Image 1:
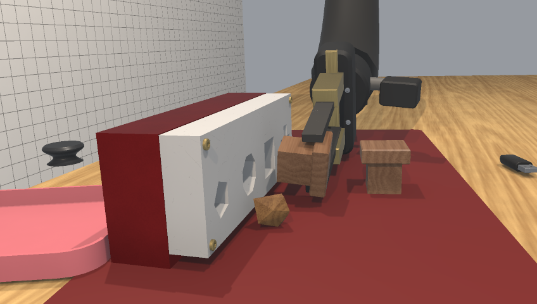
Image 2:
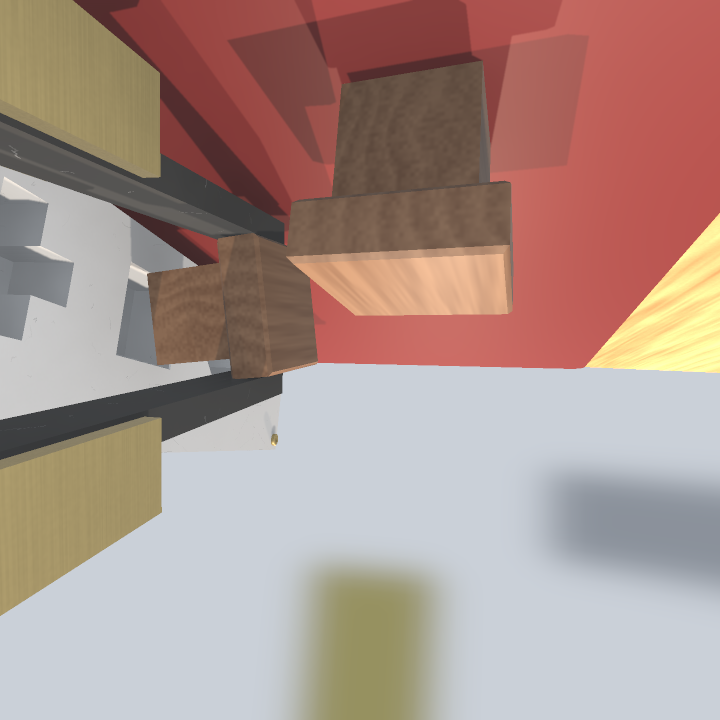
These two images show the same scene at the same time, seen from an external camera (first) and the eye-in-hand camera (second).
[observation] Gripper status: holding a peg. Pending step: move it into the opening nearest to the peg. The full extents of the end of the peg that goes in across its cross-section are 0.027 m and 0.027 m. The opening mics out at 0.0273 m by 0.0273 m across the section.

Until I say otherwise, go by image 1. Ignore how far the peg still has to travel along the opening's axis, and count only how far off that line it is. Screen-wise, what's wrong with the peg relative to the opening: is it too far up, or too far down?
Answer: It's too far down on the screen.

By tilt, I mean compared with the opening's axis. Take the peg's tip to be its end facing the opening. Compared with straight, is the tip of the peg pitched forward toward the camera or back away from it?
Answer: The tip is pitched forward toward the camera.

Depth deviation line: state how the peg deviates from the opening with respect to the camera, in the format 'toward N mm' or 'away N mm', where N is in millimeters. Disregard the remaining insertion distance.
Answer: toward 1.3 mm

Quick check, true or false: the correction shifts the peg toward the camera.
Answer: False

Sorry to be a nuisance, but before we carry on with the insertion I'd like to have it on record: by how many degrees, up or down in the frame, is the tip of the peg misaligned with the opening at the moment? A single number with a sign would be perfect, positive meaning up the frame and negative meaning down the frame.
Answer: +4.5°
